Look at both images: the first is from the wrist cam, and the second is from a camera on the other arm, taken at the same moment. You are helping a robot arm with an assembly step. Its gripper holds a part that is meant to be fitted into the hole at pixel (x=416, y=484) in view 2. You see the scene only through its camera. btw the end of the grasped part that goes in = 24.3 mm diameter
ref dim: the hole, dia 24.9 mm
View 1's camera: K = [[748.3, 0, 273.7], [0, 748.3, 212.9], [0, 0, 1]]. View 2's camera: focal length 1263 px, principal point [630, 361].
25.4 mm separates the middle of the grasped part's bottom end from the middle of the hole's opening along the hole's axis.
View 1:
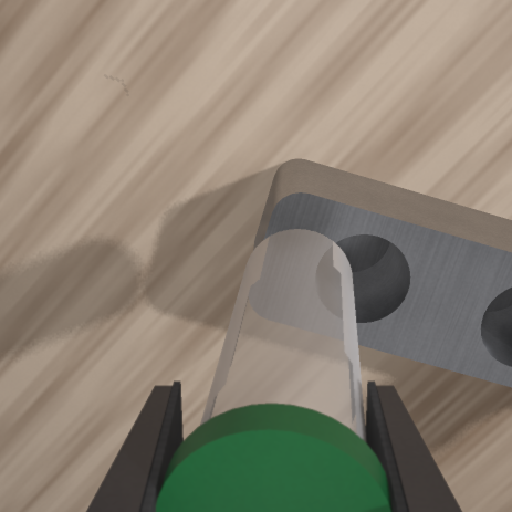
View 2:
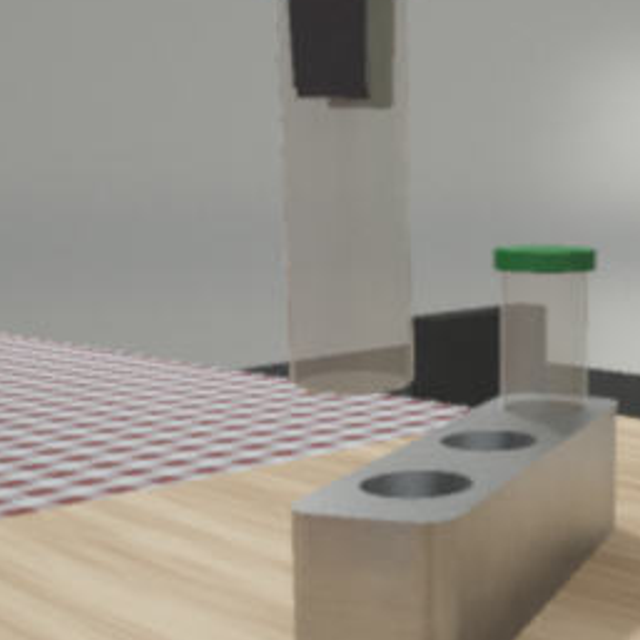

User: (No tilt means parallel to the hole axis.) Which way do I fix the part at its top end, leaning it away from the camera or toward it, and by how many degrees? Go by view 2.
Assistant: Away from the camera, 3°
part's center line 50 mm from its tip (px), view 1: [286, 394]
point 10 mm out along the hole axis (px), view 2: [416, 439]
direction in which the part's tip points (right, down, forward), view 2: [-0.02, 0.98, 0.21]
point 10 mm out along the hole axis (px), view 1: [366, 294]
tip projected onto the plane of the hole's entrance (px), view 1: [296, 241]
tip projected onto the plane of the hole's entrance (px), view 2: [355, 505]
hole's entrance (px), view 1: [362, 279]
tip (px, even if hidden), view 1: [298, 278]

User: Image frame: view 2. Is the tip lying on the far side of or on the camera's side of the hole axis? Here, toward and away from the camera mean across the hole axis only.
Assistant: camera's side

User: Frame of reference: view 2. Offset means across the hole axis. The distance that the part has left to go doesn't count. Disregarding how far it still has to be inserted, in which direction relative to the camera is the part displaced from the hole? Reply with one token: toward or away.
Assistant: toward
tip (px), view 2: [352, 382]
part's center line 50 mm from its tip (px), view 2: [345, 130]
